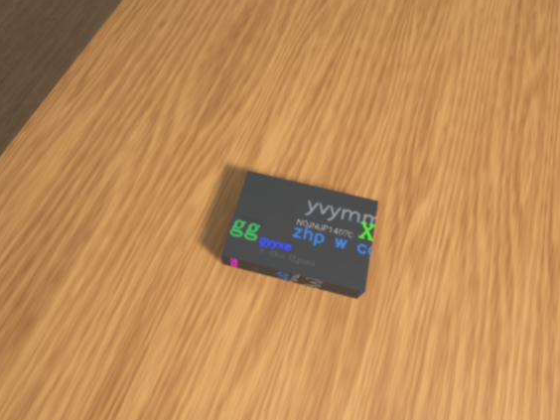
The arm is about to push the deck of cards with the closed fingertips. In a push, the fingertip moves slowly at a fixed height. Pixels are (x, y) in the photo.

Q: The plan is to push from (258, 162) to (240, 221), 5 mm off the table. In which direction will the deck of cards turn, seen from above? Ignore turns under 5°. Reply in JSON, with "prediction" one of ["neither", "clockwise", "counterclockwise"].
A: {"prediction": "counterclockwise"}
